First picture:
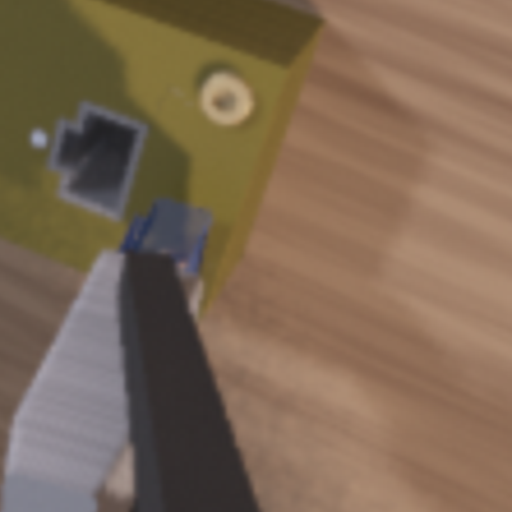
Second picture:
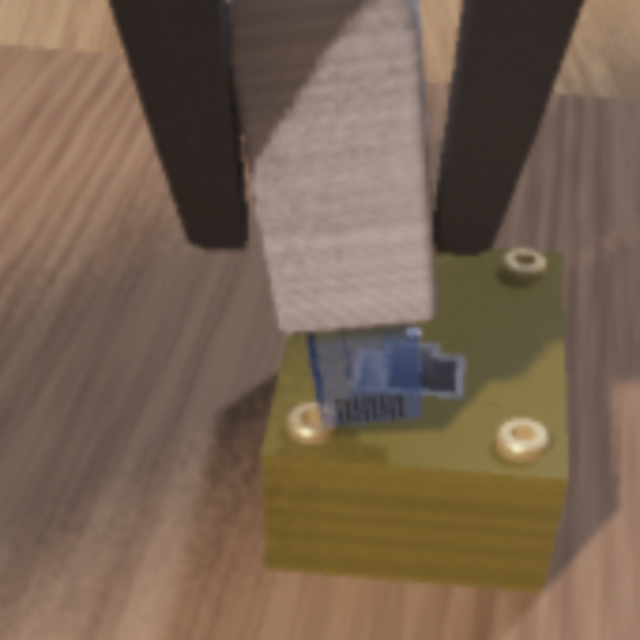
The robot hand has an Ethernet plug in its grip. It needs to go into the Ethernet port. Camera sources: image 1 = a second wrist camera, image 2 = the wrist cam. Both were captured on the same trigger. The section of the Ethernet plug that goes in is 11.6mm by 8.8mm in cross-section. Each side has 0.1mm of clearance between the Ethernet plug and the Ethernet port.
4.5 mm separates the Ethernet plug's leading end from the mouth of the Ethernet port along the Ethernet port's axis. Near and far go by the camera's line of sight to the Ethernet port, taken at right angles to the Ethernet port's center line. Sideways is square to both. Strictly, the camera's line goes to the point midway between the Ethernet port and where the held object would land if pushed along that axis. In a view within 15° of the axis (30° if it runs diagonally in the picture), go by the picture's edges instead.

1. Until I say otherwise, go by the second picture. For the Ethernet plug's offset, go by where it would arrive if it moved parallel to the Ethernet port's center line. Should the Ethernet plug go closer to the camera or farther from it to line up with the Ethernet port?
Farther
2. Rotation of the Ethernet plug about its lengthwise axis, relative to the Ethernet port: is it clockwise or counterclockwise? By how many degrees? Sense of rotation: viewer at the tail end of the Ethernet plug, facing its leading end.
5° counterclockwise
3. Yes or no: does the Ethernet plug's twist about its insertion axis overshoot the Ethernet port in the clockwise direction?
No
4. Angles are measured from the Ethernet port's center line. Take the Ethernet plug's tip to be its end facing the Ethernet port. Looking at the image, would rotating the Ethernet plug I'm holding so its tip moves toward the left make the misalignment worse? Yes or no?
No
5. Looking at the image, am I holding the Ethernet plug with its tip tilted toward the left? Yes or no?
No
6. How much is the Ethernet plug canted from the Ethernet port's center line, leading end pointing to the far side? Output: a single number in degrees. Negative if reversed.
5
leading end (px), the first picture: [178, 241]
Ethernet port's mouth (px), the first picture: [101, 161]
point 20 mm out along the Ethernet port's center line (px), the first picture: [38, 229]
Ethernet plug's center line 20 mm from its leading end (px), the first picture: [131, 342]
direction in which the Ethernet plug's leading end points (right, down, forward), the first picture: [0.36, -0.60, 0.72]
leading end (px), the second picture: [371, 404]
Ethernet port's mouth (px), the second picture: [408, 372]
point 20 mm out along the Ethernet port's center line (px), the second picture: [420, 222]
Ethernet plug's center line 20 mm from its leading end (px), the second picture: [353, 253]
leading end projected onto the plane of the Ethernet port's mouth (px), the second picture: [370, 435]
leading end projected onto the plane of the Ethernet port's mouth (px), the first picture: [189, 225]
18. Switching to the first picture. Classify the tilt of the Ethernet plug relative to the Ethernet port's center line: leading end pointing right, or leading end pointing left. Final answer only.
left
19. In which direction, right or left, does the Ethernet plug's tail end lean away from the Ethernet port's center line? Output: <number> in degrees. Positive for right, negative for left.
8
